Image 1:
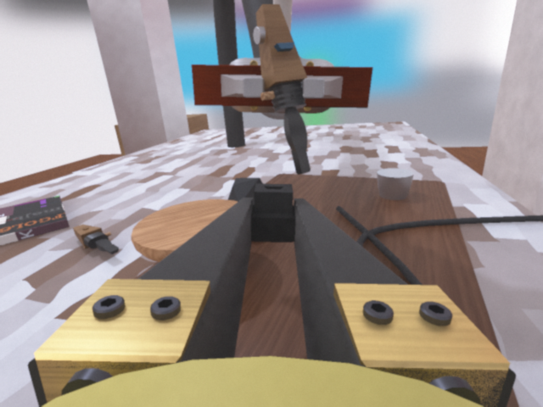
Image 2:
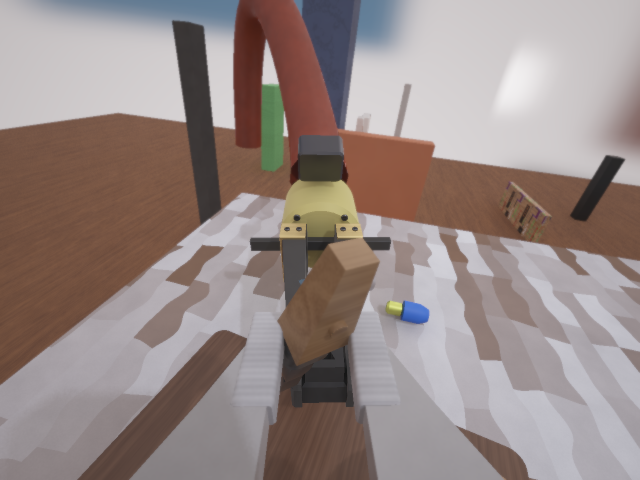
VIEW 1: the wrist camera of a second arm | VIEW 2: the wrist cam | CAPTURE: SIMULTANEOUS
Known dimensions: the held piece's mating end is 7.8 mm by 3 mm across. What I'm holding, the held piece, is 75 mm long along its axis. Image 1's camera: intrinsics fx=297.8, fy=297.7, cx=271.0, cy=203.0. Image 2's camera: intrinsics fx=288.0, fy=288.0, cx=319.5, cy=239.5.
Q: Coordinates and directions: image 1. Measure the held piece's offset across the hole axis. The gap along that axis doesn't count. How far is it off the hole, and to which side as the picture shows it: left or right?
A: 14 mm to the right
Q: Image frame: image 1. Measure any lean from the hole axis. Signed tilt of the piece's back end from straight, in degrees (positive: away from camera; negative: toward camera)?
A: +13°
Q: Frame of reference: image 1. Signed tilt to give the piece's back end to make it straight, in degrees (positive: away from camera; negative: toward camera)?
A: -13°
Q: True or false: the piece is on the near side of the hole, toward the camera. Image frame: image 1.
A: False
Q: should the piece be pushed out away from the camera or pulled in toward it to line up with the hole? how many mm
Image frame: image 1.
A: pulled in toward the camera, 16 mm
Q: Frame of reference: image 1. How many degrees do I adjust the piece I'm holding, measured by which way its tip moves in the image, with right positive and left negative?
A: -15°
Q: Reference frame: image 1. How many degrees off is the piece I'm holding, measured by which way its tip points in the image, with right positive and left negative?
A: 15°
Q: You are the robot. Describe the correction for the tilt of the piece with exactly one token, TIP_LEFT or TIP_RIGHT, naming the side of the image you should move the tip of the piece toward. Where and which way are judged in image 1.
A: TIP_LEFT
